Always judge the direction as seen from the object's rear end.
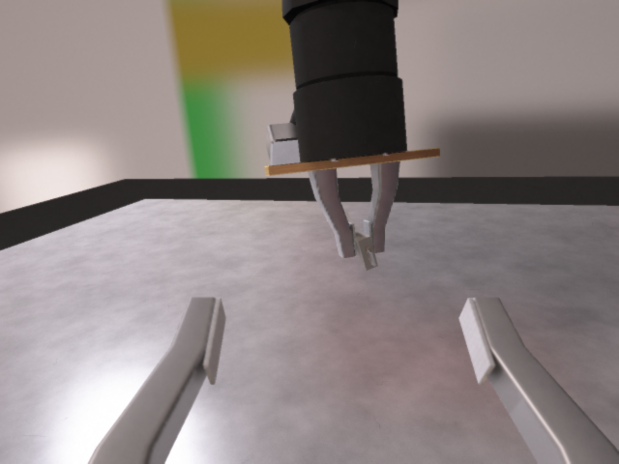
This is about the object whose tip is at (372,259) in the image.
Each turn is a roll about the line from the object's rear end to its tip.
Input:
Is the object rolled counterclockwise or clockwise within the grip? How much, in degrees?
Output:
15° clockwise
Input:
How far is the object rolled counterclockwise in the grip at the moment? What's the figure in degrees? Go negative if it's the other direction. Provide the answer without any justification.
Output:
-15
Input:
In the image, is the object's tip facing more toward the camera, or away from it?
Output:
toward
